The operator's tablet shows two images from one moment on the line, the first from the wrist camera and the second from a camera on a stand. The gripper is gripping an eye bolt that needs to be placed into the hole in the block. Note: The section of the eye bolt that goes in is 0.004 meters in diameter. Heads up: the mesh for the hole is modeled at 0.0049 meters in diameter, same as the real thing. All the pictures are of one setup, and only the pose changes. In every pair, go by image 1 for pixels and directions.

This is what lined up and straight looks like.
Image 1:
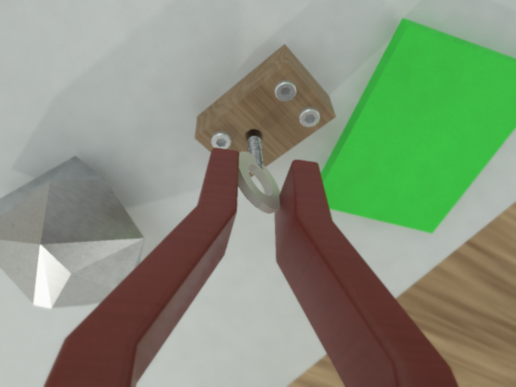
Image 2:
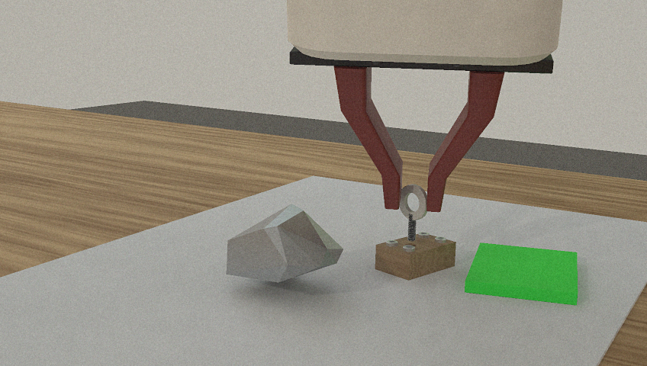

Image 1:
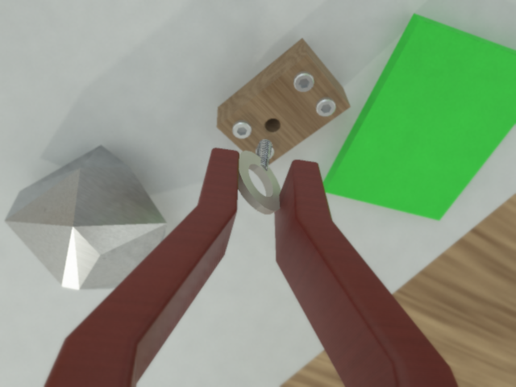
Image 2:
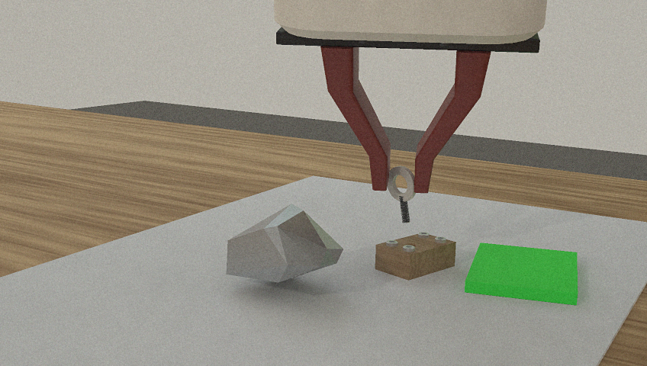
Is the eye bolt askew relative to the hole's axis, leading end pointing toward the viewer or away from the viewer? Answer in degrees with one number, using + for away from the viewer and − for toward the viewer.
4
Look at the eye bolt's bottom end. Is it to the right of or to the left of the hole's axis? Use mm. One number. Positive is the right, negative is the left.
-3
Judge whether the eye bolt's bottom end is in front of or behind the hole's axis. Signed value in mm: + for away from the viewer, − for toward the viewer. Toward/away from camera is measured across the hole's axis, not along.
-1
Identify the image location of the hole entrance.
[272, 126]
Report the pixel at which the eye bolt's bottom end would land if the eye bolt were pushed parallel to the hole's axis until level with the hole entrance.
[263, 124]

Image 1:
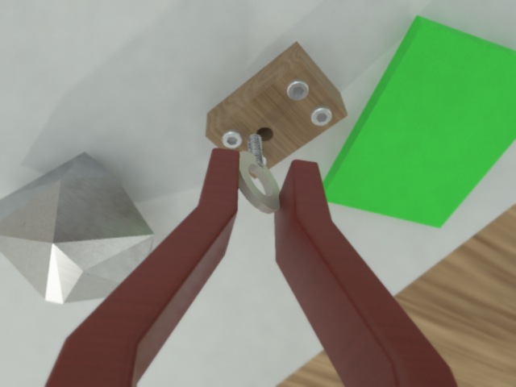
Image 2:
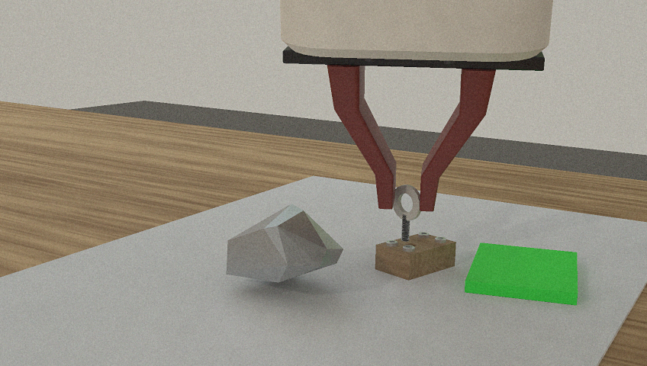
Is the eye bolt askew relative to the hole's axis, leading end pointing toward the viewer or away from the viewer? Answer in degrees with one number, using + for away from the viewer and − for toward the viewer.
0
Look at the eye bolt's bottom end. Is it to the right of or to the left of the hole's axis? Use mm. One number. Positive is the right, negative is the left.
-3
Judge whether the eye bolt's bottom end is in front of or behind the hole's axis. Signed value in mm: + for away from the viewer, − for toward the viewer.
0
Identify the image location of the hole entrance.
[265, 135]
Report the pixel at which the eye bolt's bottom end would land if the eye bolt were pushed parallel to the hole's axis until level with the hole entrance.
[254, 135]

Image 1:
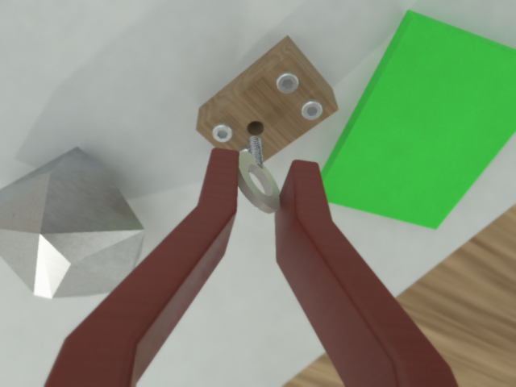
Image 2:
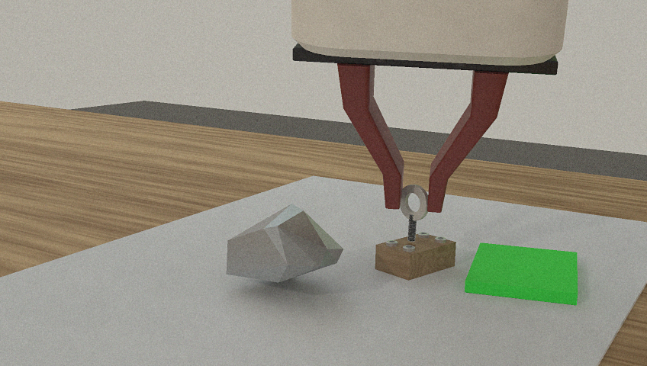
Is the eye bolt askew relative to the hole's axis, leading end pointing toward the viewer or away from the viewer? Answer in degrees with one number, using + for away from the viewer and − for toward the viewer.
0
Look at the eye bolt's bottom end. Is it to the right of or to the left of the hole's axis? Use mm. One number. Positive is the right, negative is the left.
0
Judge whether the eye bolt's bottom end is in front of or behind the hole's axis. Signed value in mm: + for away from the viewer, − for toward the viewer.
2
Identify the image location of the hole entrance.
[255, 129]
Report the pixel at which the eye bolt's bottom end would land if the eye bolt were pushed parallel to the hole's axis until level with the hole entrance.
[254, 136]
